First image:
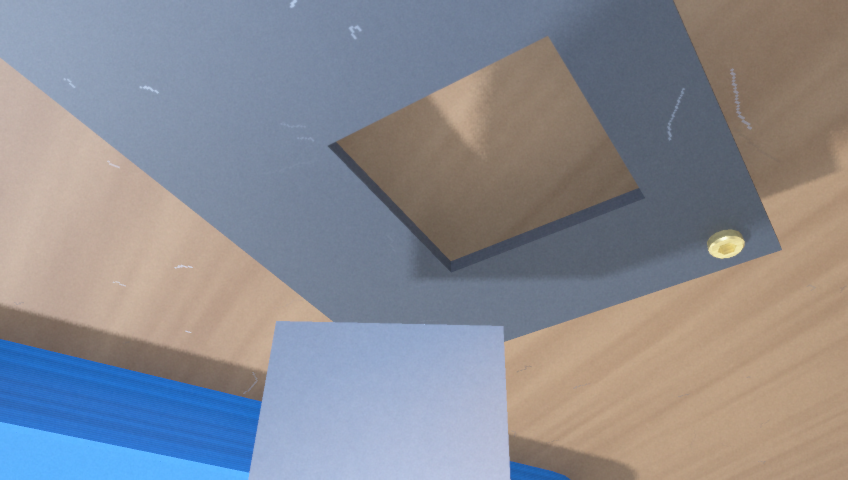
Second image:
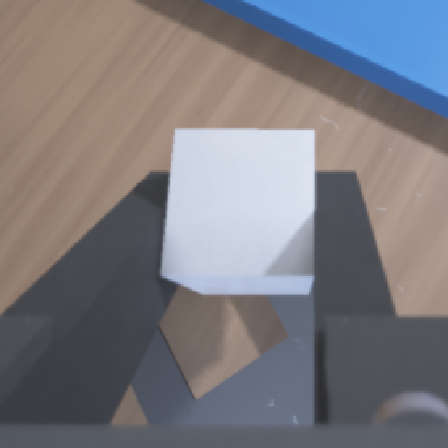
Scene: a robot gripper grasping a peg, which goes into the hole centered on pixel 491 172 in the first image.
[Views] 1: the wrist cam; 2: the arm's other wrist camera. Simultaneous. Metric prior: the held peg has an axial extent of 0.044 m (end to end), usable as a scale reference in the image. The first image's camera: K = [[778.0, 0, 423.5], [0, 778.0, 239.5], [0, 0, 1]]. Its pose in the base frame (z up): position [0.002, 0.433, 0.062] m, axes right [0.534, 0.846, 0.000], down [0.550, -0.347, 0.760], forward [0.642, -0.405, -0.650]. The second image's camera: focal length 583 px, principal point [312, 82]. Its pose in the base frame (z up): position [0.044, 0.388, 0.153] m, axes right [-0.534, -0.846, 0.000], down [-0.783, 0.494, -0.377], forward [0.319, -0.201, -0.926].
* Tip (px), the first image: [392, 379]
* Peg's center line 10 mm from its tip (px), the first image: [387, 465]
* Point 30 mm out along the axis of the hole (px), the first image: [512, 421]
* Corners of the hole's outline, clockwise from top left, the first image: [327, 145], [547, 35], [645, 198], [451, 272]
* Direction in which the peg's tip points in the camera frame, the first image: [0.03, -0.77, 0.63]
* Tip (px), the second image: [258, 241]
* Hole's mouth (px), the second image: [216, 318]
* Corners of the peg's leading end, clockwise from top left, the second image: [210, 190], [308, 191], [308, 294], [203, 294]
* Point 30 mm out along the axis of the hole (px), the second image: [193, 317]
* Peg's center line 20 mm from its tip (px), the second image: [252, 225]
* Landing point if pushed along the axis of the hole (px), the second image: [263, 249]
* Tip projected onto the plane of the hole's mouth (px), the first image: [396, 264]

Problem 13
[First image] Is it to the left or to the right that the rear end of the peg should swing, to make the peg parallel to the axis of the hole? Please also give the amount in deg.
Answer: 1.6° right

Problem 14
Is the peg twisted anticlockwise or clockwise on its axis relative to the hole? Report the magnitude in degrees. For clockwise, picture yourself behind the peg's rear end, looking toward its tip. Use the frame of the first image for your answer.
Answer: 32.2° clockwise

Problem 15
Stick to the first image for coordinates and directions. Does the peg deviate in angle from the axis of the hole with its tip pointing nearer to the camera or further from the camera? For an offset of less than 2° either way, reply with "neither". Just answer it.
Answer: neither

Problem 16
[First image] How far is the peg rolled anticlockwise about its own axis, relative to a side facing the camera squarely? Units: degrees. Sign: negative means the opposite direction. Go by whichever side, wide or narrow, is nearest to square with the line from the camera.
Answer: 3.4

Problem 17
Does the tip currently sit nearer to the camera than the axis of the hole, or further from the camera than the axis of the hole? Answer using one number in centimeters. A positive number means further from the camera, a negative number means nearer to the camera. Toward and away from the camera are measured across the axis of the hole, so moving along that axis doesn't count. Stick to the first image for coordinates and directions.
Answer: 1.6

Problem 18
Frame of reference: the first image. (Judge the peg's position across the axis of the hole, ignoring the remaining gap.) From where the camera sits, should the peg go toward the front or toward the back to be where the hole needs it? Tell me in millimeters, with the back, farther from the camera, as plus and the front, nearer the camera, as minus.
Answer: -16 mm

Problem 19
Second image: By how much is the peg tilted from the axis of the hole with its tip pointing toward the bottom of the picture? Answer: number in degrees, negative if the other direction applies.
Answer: 1.2

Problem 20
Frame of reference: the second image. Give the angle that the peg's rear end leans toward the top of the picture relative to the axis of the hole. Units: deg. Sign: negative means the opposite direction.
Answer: 1.2
